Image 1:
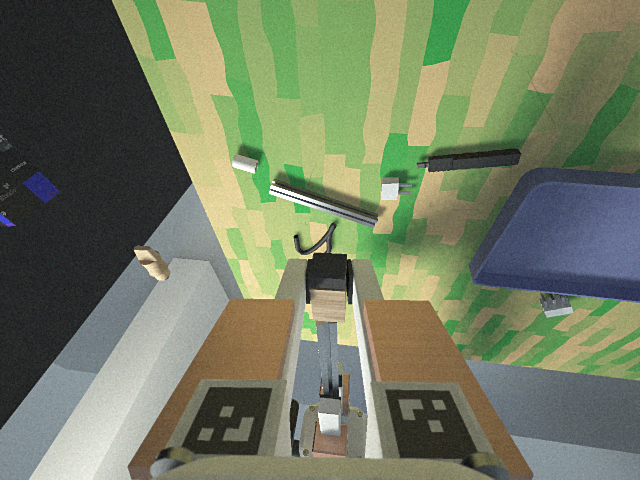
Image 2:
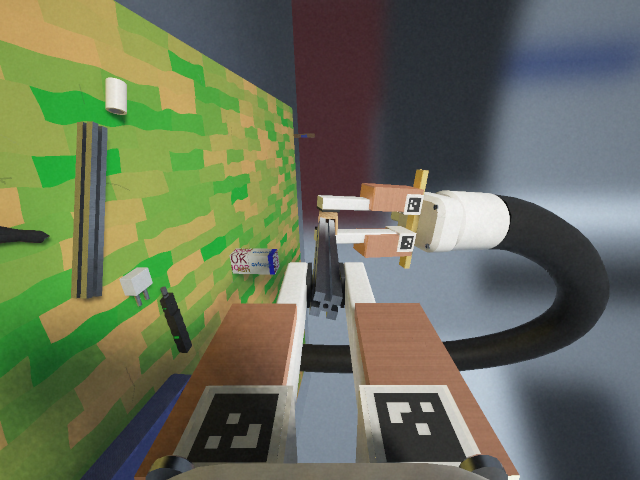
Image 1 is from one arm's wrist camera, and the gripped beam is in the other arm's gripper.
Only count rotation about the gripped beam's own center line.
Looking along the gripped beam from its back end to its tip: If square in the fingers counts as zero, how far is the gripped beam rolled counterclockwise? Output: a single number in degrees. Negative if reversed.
-15
